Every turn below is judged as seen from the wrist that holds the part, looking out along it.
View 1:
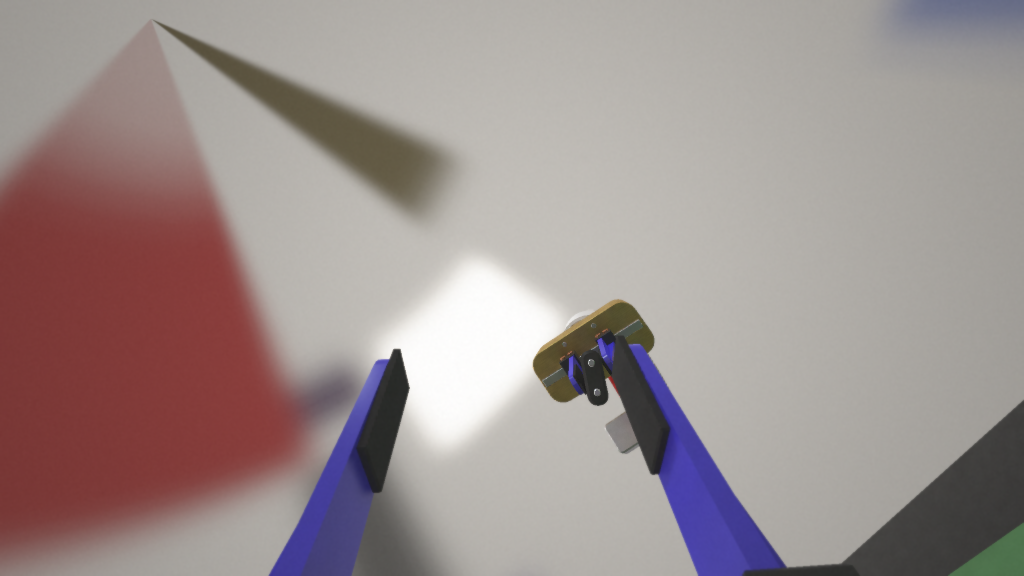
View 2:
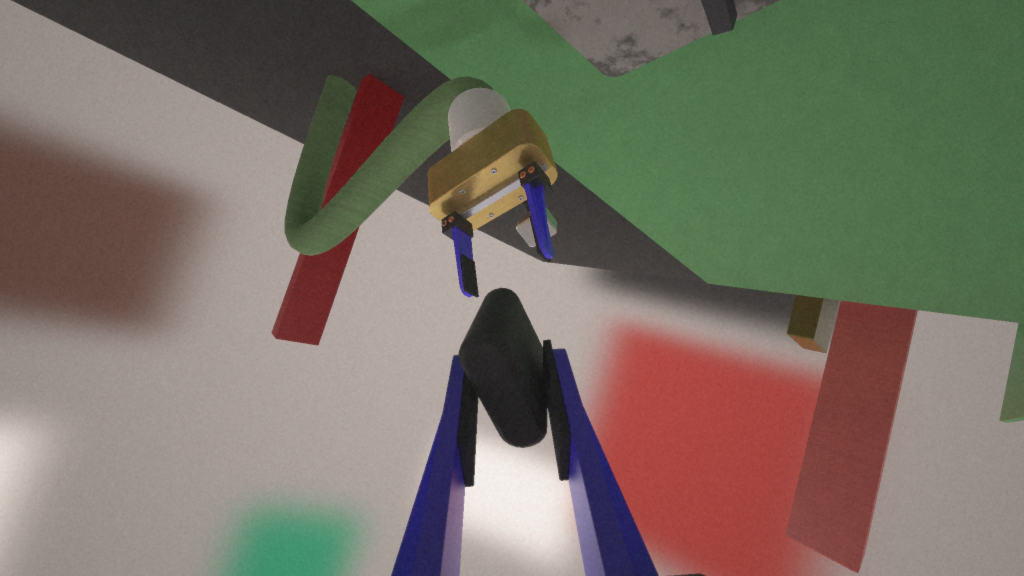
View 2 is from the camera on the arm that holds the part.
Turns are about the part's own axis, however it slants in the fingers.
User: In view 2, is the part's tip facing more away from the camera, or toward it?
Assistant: away

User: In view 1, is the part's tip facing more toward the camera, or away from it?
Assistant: toward

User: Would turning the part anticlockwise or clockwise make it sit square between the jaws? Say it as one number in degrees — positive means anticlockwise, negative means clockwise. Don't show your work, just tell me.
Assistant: -22
